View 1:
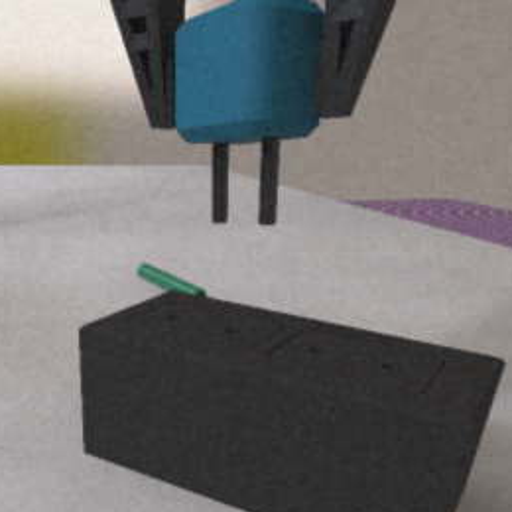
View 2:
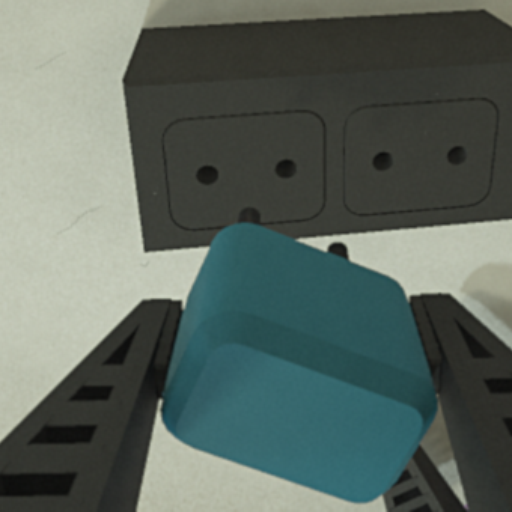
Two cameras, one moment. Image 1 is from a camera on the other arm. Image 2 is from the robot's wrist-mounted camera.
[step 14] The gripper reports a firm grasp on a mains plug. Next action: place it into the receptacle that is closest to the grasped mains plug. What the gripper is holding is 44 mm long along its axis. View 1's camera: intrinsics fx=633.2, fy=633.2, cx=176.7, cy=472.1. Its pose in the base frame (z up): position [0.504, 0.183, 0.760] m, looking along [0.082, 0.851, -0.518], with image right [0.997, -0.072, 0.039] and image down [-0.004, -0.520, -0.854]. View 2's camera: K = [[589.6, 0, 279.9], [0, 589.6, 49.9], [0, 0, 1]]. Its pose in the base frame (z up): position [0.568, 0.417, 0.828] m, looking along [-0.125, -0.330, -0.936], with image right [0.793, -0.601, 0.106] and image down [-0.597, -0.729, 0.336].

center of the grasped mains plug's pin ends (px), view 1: (242, 224)
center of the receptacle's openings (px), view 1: (204, 324)
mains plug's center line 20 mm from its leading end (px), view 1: (244, 134)
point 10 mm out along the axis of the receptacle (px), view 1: (206, 287)
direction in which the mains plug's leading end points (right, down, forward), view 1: [0.01, 0.92, 0.40]
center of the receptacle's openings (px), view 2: (247, 172)
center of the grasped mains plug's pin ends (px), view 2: (293, 232)
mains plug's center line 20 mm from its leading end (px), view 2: (295, 299)
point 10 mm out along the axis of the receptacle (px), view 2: (249, 195)
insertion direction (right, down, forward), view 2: [-0.11, -0.34, 0.94]
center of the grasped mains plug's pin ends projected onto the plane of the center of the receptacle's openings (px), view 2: (279, 163)
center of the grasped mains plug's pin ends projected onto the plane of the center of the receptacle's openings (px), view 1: (233, 328)

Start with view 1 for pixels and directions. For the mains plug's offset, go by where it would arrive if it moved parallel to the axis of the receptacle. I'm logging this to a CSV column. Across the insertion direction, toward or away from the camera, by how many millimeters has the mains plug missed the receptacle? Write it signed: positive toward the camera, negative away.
2

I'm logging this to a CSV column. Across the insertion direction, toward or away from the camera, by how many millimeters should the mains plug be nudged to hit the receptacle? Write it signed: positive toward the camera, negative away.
-2

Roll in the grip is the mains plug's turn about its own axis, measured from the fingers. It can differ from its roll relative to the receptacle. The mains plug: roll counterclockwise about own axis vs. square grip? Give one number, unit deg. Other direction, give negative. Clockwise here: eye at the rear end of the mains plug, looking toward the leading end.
-25.1

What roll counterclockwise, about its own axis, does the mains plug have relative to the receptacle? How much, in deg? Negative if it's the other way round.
-25.1

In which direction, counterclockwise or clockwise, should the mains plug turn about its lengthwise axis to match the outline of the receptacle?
counterclockwise

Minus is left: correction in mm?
-8 mm

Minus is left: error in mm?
8 mm

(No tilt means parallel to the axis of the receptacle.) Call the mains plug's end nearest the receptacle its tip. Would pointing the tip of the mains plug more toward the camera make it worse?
Yes

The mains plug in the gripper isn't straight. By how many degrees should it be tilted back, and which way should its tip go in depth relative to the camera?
7.3°, tip away from the camera
